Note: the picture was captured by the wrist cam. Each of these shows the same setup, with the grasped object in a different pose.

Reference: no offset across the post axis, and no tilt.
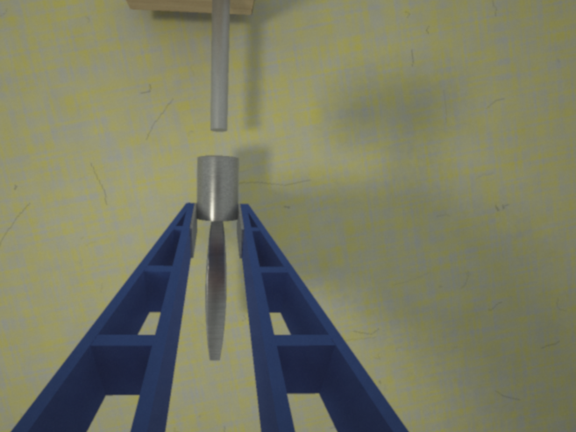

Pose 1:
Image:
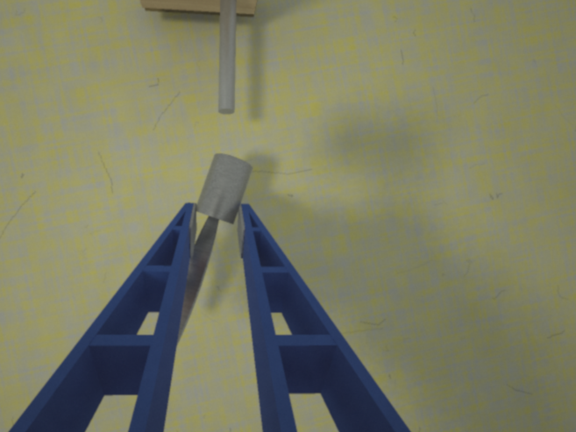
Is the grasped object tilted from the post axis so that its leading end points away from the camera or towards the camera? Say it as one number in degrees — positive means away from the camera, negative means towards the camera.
2
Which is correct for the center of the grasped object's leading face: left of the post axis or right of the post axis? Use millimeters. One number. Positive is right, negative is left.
3.4
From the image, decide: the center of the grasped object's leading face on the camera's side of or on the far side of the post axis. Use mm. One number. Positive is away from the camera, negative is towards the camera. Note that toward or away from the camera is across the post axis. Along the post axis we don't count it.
-1.4
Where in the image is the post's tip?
(226, 111)

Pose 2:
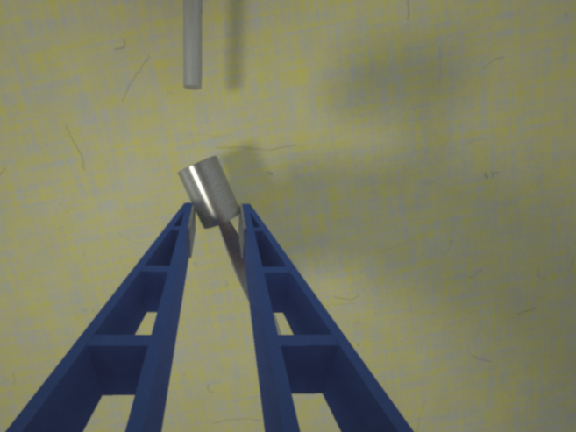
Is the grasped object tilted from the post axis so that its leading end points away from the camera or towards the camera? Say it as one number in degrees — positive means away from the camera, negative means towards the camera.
3
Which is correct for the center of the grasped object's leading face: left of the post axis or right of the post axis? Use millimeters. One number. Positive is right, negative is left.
1.7
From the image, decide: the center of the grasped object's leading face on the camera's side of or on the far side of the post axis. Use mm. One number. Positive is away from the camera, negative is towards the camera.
0.1
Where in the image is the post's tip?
(192, 87)

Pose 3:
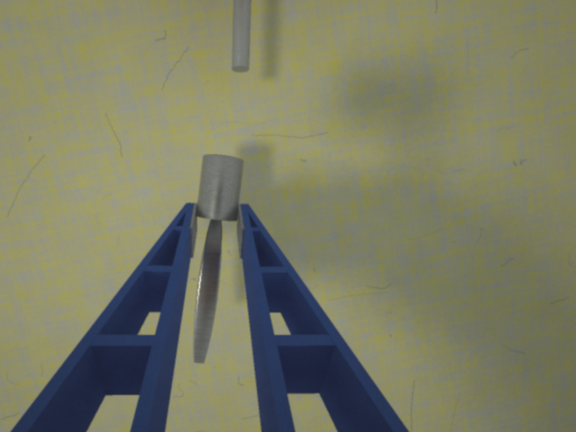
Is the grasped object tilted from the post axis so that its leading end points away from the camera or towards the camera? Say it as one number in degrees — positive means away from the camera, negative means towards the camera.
5
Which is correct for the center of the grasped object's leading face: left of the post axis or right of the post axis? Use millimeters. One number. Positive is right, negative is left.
-5.9
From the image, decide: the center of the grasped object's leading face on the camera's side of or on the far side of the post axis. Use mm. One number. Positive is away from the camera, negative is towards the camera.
-0.3
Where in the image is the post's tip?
(240, 69)

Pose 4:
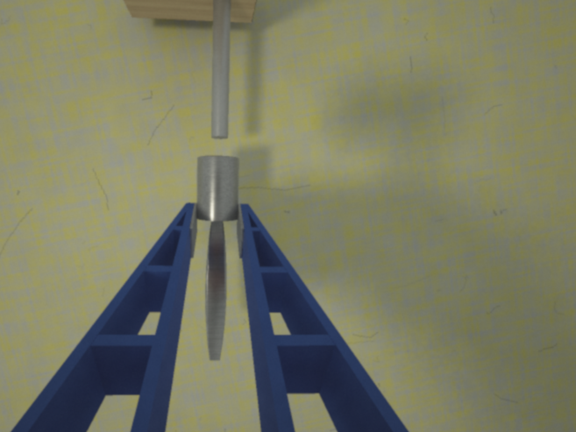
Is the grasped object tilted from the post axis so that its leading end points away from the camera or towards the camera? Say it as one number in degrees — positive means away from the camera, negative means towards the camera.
0
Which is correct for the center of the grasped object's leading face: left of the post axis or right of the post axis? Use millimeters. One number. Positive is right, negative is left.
-0.4
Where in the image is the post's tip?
(219, 137)

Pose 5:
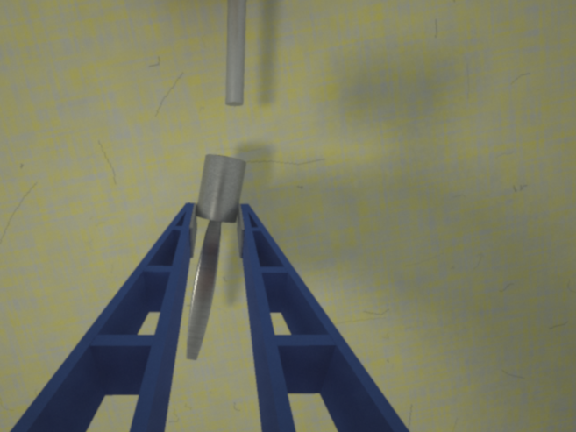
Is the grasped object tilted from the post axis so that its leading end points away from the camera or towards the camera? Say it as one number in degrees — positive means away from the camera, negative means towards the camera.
4
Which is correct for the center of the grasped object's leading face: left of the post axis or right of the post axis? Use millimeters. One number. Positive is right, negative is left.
-2.7
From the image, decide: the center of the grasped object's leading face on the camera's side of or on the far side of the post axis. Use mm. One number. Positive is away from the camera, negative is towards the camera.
3.4
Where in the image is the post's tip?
(234, 104)

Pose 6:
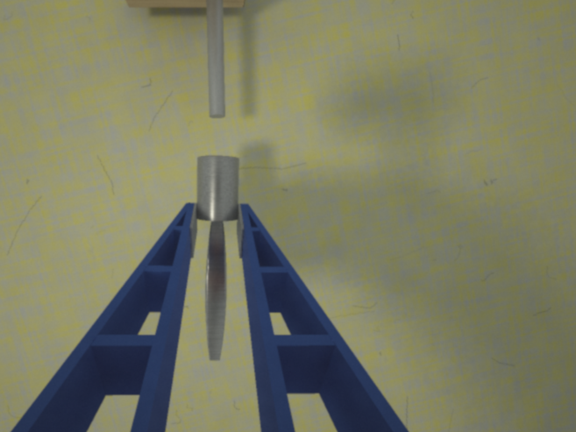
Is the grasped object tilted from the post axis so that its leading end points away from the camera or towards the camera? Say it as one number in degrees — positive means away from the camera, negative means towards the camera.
0
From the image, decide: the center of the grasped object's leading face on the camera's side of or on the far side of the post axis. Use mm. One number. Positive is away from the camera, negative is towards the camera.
-8.4
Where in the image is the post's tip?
(217, 116)
